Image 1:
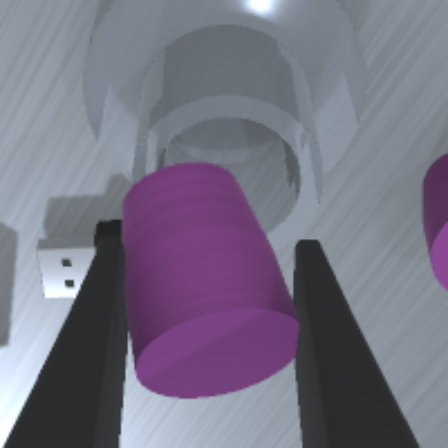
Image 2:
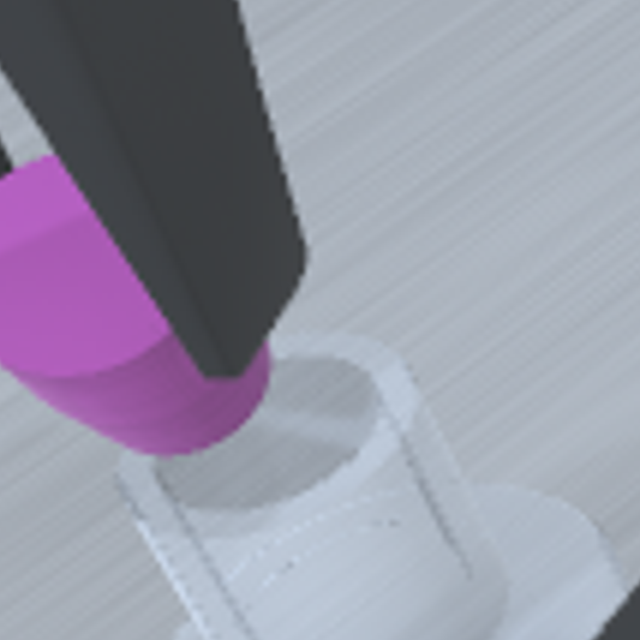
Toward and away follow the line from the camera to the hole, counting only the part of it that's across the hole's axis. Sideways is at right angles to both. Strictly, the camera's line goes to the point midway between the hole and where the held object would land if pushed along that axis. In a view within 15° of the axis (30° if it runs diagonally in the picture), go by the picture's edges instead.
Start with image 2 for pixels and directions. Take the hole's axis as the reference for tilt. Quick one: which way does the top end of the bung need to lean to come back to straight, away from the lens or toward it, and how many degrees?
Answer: Away from the lens, 24.9°
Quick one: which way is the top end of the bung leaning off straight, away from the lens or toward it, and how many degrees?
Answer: Toward the lens, 24.9°
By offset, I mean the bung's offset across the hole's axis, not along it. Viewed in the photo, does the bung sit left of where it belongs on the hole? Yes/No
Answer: Yes
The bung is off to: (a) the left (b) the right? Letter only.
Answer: a
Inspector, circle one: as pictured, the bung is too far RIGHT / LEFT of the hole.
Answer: Left
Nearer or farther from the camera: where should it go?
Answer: nearer
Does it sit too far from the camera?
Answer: Yes.
